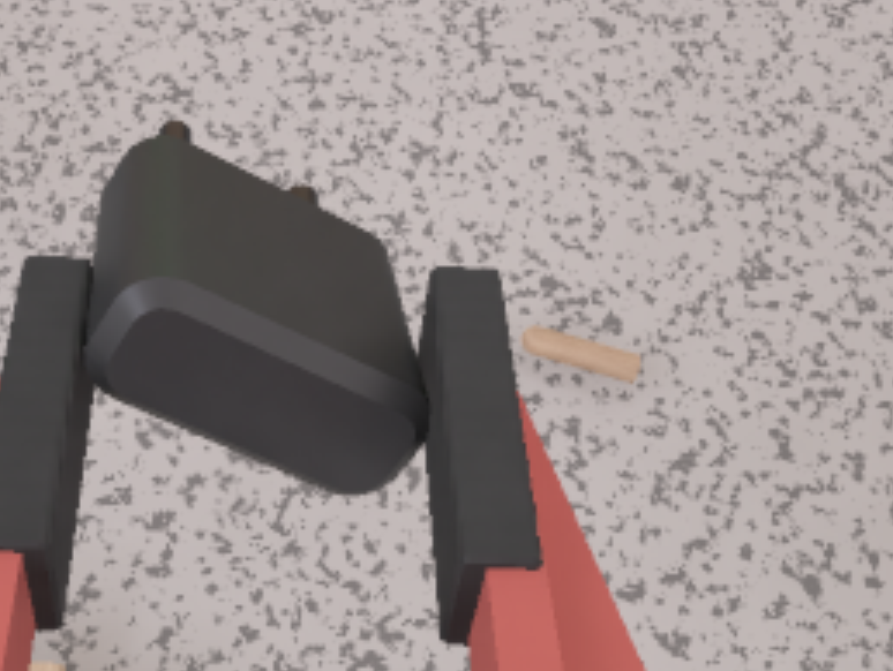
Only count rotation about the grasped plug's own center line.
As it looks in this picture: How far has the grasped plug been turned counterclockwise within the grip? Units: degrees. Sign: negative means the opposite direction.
-29
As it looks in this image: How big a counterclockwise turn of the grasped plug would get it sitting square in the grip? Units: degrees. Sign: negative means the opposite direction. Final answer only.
29
